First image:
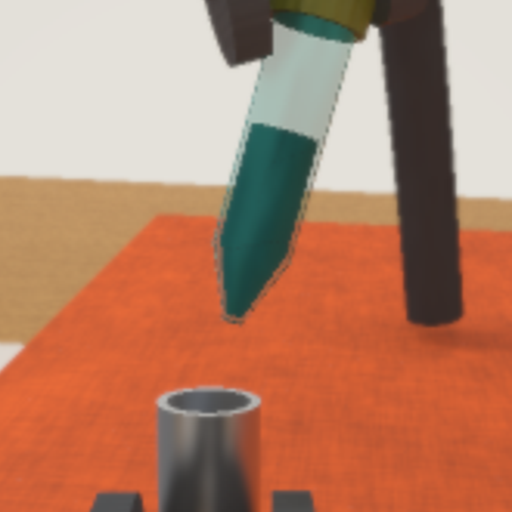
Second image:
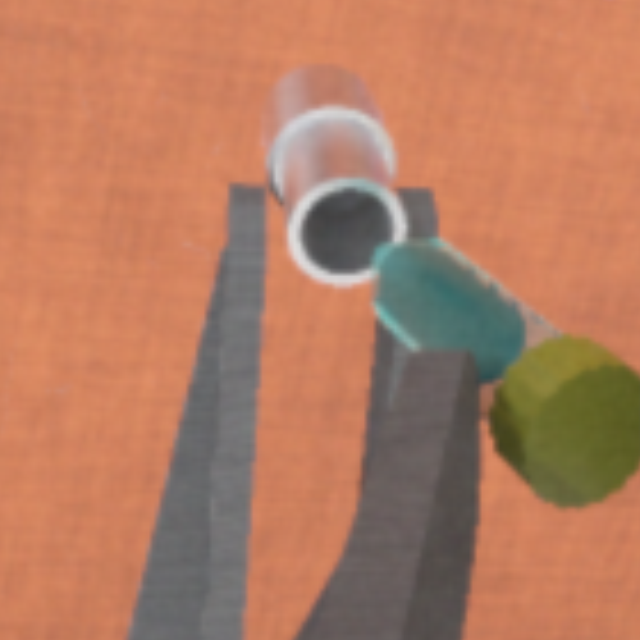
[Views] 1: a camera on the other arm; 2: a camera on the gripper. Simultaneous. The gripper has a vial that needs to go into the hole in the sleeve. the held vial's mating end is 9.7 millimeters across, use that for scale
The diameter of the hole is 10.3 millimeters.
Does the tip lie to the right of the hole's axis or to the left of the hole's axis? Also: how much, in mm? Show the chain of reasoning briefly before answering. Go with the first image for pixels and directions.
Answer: Tip at (232, 321), hole at (208, 400)
Gap along the axis ≈ 9.6 mm
Pushed straight in, it lands at (232, 397)
Its miss has a component of 23.3 px to the right
Scale that way ≈ 8.18 px/mm
Offset = 23.3 / 8.18 = 2.8 mm
Final answer: right, 2.8 mm
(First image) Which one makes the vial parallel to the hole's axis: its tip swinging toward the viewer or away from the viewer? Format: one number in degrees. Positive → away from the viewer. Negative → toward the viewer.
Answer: 3
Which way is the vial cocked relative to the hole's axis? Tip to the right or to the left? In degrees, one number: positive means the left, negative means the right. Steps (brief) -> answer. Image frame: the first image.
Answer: Tip at (232, 321)
30 mm back along its center line: (300, 79)
If it were straight, that would be at (232, 68)
The difference has a component of 67.9 px to the right
At about 8.58 px/mm, that's 67.9 / 8.58 = 7.9 mm
Its tail end leans asin(7.9 / 30) = 15° that way, so its tip points to the left
Final answer: 15
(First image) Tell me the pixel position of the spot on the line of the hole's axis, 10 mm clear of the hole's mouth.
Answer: (208, 320)
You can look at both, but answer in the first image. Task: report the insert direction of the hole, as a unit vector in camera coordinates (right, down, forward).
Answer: [0.00, 0.99, 0.17]
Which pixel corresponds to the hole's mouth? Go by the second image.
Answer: (347, 231)
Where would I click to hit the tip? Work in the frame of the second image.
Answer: (384, 254)
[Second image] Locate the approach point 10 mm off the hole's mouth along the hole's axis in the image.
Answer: (356, 269)
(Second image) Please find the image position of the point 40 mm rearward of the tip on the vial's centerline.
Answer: (577, 423)
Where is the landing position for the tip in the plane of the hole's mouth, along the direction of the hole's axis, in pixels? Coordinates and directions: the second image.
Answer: (374, 220)
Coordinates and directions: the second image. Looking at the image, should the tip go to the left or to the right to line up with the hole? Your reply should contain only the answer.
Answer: left
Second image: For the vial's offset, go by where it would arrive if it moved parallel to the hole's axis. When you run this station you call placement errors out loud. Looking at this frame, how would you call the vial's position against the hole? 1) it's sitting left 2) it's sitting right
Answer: 2
